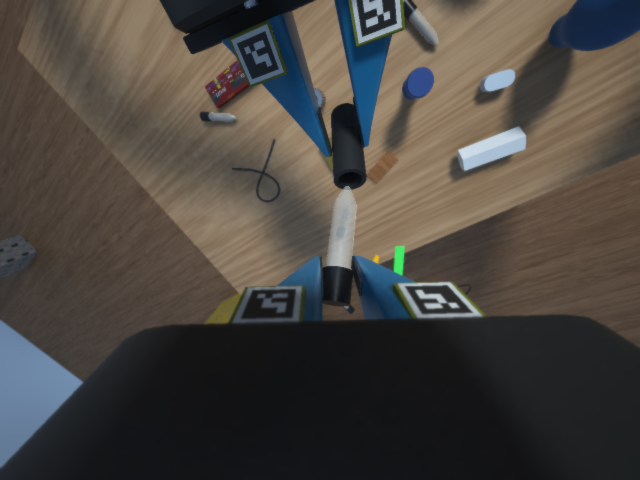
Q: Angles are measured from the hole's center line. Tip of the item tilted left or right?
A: Right
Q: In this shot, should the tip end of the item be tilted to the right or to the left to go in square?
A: It should be tilted to the left.
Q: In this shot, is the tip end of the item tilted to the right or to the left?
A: It's tilted to the right.
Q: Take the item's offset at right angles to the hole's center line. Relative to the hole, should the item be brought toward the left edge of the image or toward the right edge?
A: It should be brought toward the right edge.
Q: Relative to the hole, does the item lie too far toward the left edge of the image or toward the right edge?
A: It lies too far toward the left edge.
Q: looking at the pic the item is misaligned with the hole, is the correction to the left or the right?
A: to the right
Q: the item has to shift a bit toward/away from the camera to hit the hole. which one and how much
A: toward, 4 mm
